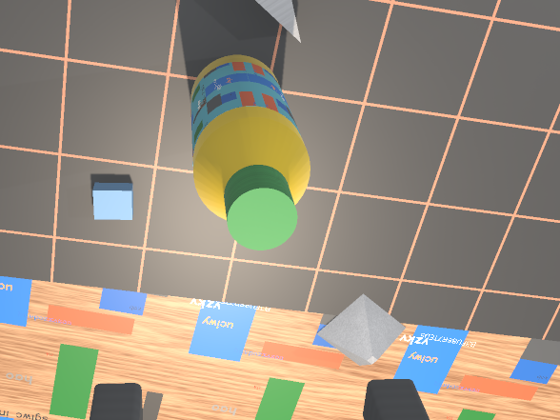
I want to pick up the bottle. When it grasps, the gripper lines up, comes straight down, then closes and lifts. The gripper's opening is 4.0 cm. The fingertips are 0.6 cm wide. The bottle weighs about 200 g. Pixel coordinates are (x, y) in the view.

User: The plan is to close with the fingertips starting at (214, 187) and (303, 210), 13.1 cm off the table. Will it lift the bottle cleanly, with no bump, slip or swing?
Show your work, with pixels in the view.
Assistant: Way in: clear.
The fingers overlap it by 2.1 cm from their tips.
Width at the pads: 2.7 cm
Once gripped, the pads press on it head-on.
Weight: about 200 g
Center of mass: (244, 139), 0.2 cm horizontally from the middle of where it's gripped
The pads can hold that.
Answer: Yes
